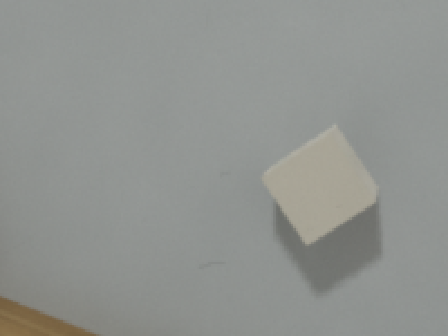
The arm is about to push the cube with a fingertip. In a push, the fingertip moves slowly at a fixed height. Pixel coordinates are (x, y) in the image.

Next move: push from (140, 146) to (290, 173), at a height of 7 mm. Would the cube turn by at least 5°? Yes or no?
No

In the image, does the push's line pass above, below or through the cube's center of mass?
Through it

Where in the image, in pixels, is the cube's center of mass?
(321, 183)

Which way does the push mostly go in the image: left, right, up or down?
right
